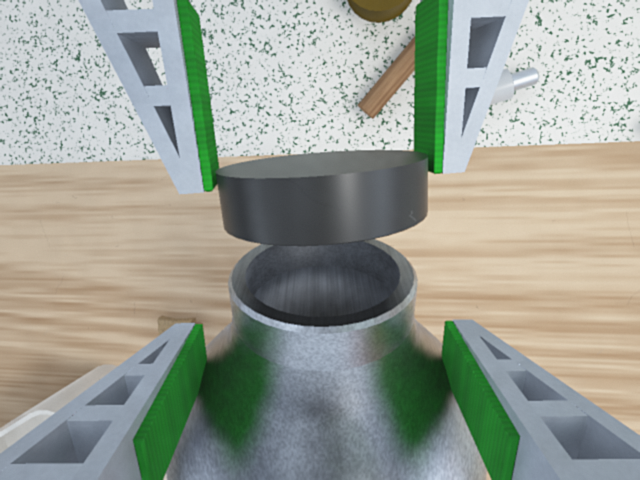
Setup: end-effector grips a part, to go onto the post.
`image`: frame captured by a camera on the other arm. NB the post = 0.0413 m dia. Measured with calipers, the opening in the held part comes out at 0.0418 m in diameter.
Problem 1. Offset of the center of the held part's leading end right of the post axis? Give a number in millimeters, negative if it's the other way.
1

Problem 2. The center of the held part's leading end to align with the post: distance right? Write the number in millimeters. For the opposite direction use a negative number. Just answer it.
-1

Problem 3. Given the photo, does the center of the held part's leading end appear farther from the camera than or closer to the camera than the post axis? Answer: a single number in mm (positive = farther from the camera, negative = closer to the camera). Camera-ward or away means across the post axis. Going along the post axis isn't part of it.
8

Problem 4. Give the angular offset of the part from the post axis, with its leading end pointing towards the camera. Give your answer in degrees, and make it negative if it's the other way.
9

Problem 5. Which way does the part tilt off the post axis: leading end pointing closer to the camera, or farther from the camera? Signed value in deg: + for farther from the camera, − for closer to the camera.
-9

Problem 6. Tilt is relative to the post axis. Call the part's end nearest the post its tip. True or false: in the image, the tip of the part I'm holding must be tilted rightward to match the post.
False

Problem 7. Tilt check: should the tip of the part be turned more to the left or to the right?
left
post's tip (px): (322, 269)
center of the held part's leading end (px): (324, 214)
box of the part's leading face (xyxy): [224, 194, 427, 246]
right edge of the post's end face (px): (412, 268)
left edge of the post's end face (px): (233, 270)
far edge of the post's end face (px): (322, 230)
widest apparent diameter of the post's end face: 182 px
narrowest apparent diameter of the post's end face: 95 px
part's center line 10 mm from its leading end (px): (321, 170)
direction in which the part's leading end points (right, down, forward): [0.08, 0.96, 0.29]
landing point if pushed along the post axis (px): (325, 252)
